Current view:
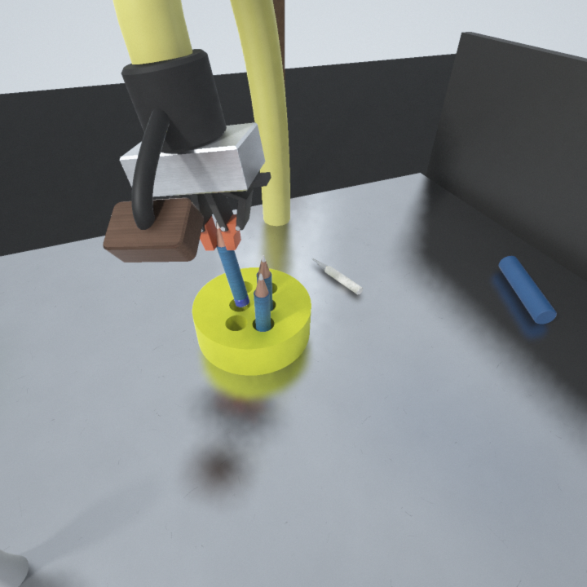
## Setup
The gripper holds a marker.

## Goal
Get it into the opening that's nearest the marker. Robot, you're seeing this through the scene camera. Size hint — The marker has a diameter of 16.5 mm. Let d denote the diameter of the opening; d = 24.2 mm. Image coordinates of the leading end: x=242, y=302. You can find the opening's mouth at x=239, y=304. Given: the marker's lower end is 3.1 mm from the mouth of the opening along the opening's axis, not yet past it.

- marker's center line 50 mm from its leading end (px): x=231, y=267
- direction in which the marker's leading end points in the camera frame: [0.16, 0.76, 0.63]
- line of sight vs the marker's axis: 52°
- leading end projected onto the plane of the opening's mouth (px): x=243, y=304
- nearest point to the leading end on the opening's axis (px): x=239, y=302
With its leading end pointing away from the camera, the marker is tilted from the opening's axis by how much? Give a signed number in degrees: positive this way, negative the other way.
-4
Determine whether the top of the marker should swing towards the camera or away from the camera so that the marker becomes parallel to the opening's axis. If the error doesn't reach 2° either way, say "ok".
towards
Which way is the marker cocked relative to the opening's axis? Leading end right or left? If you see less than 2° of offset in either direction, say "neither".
right
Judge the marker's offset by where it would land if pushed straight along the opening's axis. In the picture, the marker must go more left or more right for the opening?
More left
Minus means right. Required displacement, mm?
3.7 mm
